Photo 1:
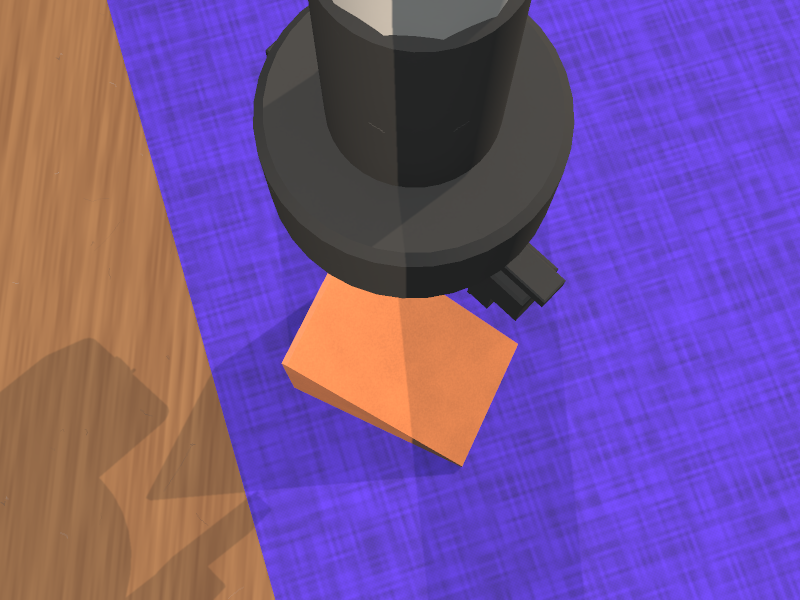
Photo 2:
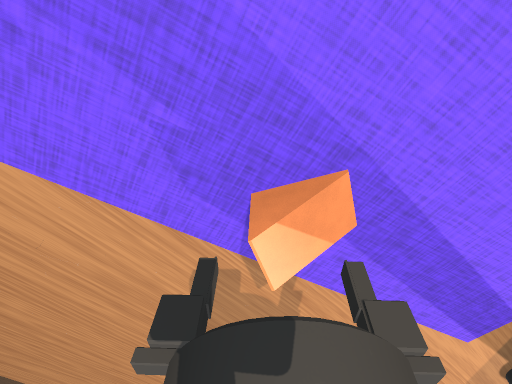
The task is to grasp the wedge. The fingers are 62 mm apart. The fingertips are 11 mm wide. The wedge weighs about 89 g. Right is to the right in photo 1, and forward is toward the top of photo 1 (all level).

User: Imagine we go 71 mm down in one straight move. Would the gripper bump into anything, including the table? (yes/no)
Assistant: yes
